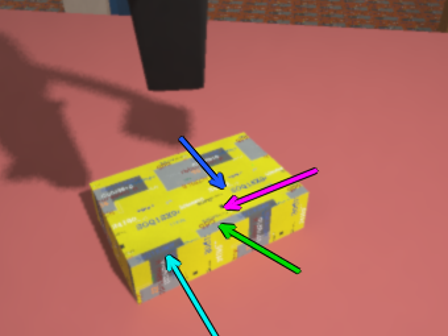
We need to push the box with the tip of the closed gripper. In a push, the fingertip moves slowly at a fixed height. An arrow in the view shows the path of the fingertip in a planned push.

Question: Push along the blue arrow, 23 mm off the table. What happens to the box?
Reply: It slides, and turns clockwise by about 30° (seen from above).
